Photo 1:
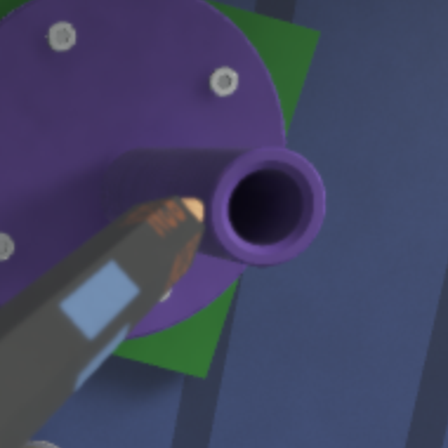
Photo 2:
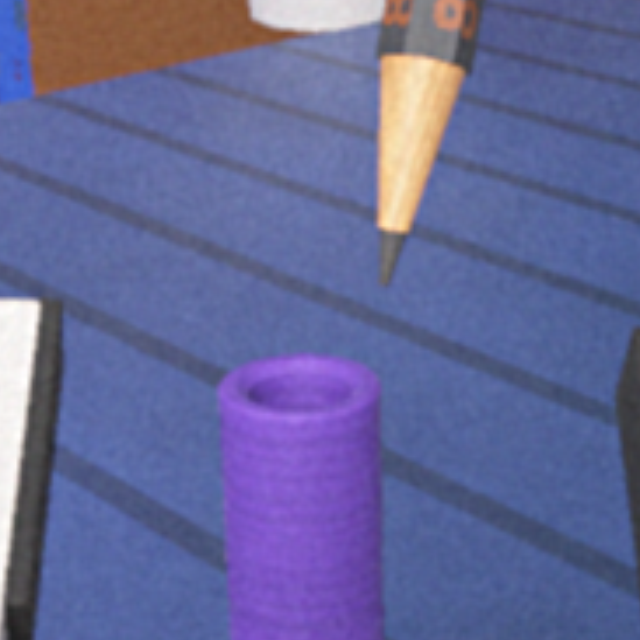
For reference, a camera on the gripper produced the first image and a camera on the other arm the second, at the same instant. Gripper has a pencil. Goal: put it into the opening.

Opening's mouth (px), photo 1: (267, 207)
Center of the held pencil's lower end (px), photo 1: (199, 203)
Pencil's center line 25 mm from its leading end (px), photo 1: (156, 241)
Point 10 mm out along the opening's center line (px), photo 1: (293, 211)
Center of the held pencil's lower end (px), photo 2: (383, 285)
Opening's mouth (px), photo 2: (299, 383)
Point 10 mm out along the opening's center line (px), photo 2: (296, 283)
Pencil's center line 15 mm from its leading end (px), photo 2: (411, 130)
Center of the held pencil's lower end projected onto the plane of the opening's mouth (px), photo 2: (384, 352)
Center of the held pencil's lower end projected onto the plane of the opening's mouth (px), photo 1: (184, 201)

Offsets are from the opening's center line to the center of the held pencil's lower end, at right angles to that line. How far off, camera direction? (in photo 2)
7.3 mm too far from the camera.

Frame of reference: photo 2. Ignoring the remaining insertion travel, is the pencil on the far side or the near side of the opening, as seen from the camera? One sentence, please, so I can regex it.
It is on the far side.

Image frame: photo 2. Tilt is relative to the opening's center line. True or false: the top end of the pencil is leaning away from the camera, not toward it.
True

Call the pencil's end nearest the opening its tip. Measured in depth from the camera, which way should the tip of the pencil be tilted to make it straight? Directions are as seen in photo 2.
Away from the camera

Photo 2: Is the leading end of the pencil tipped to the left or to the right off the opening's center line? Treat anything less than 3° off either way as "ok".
Left

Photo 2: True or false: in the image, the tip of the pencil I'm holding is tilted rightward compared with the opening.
False

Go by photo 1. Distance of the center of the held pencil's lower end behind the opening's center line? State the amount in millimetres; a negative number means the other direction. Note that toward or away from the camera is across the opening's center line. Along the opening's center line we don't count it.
-10.9

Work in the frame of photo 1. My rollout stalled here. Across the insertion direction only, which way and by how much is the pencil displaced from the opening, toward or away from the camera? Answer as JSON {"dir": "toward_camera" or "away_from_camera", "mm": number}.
{"dir": "toward_camera", "mm": 10.9}
